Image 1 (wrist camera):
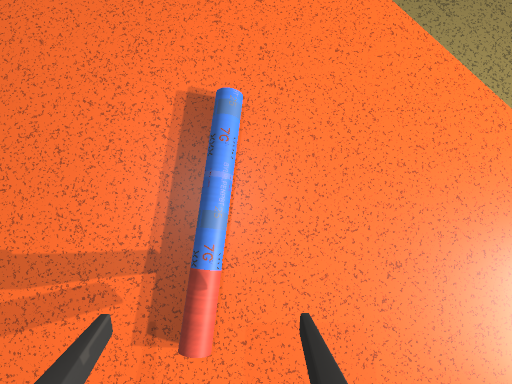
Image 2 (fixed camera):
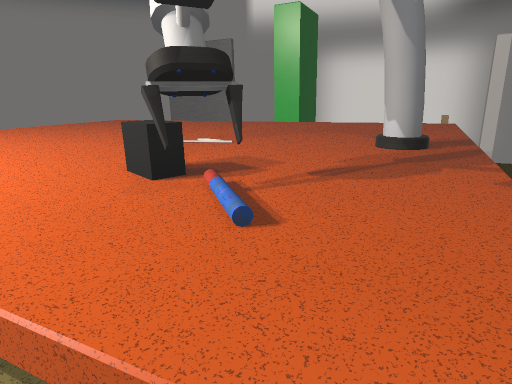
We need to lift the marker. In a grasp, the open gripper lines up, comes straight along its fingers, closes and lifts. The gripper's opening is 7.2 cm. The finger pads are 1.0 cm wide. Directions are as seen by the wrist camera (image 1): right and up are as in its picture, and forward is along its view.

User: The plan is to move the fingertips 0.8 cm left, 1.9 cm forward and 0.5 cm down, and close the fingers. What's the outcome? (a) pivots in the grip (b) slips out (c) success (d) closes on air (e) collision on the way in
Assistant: d

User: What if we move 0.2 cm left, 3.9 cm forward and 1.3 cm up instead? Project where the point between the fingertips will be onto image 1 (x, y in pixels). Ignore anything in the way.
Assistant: [214, 263]

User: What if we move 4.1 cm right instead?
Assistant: [312, 322]

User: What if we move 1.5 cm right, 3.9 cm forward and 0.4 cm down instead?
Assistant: [248, 295]

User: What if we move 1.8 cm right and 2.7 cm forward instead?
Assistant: [254, 296]

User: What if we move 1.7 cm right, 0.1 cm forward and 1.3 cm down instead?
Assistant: [251, 353]
